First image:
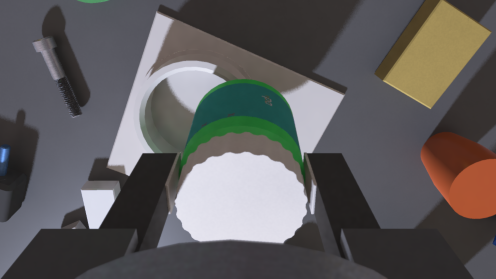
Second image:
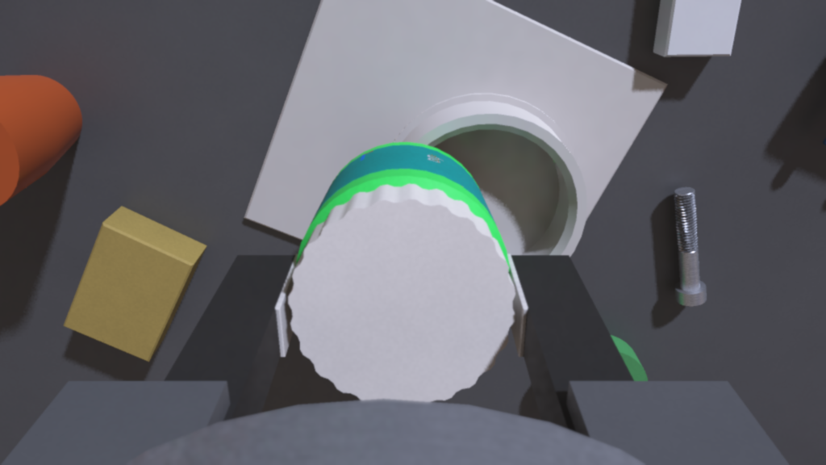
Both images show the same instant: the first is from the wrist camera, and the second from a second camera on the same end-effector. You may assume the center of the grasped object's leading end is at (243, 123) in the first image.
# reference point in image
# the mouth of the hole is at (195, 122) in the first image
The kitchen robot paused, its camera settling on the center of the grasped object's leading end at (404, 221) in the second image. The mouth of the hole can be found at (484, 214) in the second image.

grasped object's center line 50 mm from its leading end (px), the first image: (241, 192)
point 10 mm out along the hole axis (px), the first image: (192, 130)
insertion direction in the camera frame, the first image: [0.00, -0.40, 0.91]
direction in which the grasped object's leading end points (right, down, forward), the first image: [0.01, -0.51, 0.86]
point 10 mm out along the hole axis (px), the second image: (488, 229)
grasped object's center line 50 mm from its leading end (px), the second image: (402, 293)
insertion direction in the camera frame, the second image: [0.00, -0.41, 0.91]
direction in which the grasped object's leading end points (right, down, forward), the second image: [-0.01, -0.30, 0.95]
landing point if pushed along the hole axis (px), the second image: (404, 216)
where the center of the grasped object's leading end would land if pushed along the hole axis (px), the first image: (244, 121)
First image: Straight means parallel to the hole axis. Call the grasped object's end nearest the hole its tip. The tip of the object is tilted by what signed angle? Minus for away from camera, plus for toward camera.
+7°
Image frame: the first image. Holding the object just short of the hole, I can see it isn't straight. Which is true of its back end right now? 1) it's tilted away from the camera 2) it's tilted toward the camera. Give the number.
1
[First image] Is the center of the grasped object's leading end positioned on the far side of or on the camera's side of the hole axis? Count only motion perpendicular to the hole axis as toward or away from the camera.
camera's side
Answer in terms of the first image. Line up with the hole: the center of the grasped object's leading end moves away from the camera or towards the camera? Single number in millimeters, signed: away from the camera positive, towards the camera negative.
5.3
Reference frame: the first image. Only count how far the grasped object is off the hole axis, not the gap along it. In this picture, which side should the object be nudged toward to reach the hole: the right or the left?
It should be nudged toward the left.
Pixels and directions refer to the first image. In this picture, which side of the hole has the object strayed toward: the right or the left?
It has strayed toward the right.
